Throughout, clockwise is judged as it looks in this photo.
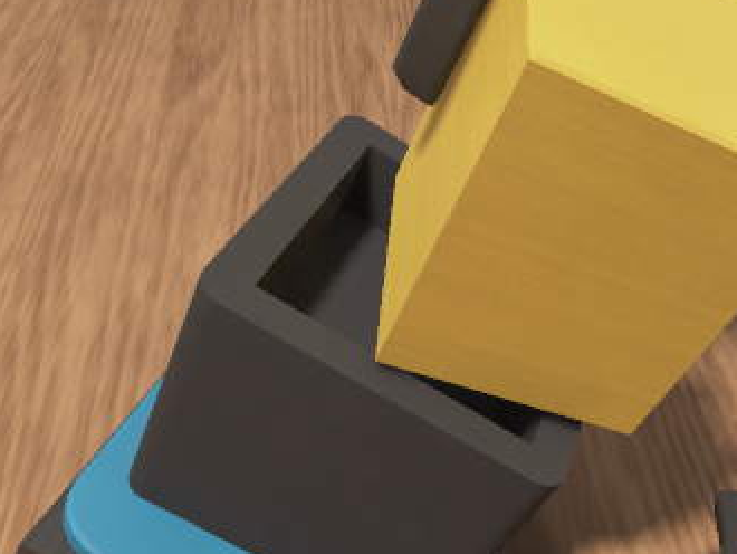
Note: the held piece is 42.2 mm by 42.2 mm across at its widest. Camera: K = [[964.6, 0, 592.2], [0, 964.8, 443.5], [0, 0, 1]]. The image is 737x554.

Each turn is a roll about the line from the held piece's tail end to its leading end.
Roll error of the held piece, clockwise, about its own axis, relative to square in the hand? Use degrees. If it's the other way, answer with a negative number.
-17
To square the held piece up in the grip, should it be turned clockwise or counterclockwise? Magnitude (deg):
clockwise, 17 degrees
